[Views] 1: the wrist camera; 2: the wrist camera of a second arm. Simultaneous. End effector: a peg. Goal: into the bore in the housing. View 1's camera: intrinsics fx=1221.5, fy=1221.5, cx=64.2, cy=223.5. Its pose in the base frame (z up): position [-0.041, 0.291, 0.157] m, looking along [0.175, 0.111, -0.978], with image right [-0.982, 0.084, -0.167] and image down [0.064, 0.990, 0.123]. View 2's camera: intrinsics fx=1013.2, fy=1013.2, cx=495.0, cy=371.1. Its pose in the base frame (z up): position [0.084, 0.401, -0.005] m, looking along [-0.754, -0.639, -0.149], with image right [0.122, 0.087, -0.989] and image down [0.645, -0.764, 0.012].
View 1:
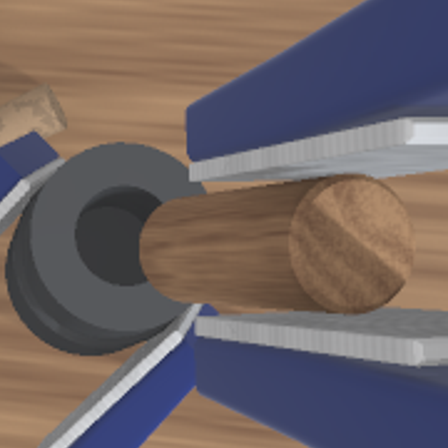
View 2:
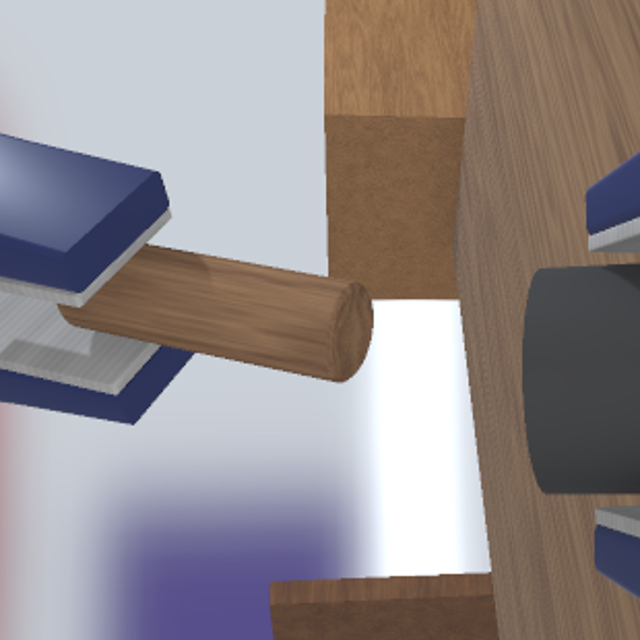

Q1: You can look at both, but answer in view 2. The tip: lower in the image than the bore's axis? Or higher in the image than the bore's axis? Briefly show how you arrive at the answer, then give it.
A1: Tip at (353, 333), bore at (546, 380)
Gap along the axis ≈ 26.7 mm
Pushed straight in, it lands at (543, 326)
Its miss has a component of 54.3 px up in the image
Scale that way ≈ 7.54 px/mm
Offset = 54.3 / 7.54 = 7.2 mm
So: higher
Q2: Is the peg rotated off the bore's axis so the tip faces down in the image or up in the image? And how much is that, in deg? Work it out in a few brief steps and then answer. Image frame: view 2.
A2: Tip at (353, 333)
30 mm back along its center line: (168, 297)
If it were straight, that would be at (160, 341)
The difference has a component of 44.0 px up in the image
At about 6.86 px/mm, that's 44.0 / 6.86 = 6.4 mm
Its back end leans asin(6.4 / 30) = 12° that way, so its tip points down in the image
So: 12° down
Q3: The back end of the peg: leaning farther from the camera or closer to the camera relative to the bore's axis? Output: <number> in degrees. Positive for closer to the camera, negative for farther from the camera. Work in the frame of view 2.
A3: -3
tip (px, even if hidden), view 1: (186, 249)
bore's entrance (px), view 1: (125, 235)
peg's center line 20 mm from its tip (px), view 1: (249, 247)
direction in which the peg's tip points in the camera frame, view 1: [-0.28, 0.03, 0.96]
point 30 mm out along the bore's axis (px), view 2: (335, 386)
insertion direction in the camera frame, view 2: [0.97, -0.03, -0.24]
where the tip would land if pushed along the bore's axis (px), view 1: (153, 272)
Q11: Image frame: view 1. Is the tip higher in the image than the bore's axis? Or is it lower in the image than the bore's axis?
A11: lower
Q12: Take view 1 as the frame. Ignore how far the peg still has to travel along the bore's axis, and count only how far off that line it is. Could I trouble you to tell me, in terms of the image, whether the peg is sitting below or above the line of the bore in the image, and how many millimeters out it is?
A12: Below, 5.8 mm
